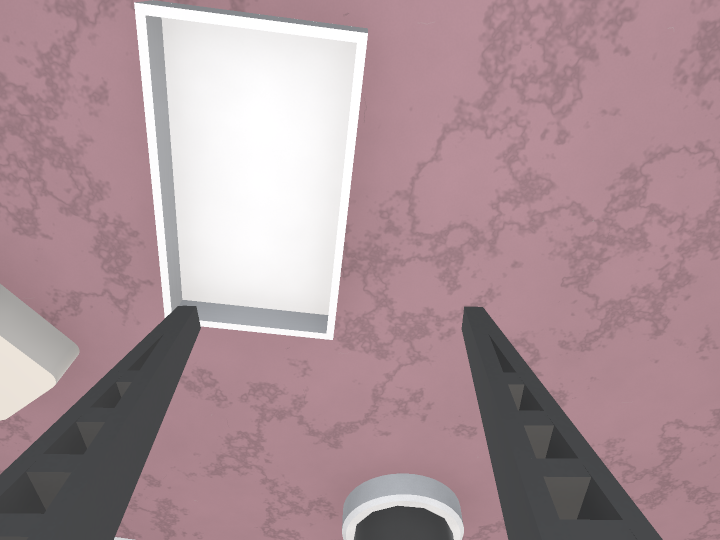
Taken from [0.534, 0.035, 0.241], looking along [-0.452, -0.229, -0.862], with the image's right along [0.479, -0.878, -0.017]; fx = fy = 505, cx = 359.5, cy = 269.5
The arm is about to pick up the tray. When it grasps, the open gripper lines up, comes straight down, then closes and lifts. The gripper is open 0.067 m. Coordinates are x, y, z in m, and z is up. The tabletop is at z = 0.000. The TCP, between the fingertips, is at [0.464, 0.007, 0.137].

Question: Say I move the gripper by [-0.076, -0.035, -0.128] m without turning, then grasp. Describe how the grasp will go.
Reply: It's held firmly, and lifts cleanly.

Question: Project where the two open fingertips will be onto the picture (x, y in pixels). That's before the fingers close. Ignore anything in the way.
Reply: [280, 304] and [400, 305]

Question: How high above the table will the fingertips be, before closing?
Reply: 0.009 m

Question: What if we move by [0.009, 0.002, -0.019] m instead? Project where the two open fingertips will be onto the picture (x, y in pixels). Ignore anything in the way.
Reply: [222, 251] and [465, 252]
